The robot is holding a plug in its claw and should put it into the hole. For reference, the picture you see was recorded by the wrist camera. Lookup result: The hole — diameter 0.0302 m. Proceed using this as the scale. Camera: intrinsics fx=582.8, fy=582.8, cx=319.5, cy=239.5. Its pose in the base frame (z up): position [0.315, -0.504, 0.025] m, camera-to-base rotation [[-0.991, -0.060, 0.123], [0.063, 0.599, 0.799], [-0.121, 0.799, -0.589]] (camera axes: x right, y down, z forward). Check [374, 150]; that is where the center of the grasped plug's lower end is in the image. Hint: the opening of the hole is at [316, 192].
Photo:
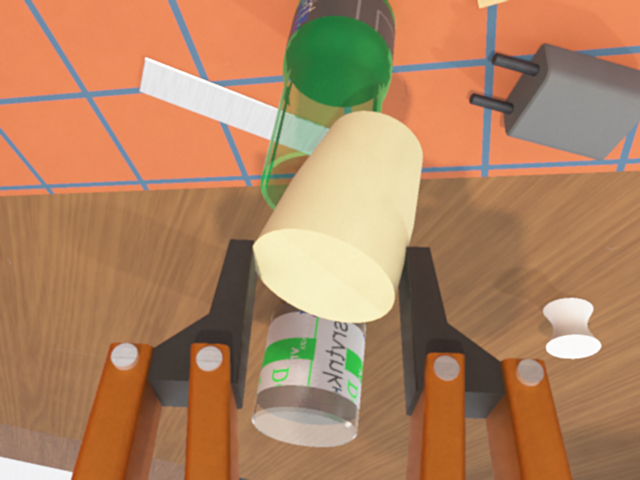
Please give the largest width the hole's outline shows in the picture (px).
104 px
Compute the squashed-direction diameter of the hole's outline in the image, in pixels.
68 px
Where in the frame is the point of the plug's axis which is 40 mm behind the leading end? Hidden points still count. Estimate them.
[322, 276]
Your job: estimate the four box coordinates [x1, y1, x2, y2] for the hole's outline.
[265, 155, 368, 224]
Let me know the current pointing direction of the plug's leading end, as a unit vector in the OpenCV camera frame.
[0.33, -0.75, 0.57]
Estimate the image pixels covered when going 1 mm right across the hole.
3.4
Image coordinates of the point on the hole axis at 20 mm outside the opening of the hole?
[307, 248]
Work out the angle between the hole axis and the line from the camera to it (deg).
49°
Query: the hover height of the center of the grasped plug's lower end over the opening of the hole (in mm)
5.0 mm
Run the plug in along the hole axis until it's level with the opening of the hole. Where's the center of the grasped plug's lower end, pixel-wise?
[375, 136]
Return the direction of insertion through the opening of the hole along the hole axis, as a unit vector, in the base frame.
[0.00, 0.00, -1.00]
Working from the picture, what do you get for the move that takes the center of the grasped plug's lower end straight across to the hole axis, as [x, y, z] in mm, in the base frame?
[16.7, 22.7, 0.0]
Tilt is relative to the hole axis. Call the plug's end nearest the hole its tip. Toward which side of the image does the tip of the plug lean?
Right
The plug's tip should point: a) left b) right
a
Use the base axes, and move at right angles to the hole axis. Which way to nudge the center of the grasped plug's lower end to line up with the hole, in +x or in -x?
+x
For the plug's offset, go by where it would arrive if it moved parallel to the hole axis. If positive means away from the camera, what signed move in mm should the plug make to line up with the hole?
+24.5 mm
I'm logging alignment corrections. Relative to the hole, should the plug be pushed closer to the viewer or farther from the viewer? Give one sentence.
It should be pushed farther from the viewer.
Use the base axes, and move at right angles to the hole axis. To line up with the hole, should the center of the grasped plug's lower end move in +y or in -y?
+y
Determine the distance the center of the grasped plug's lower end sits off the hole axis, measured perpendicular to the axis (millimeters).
28.2 mm
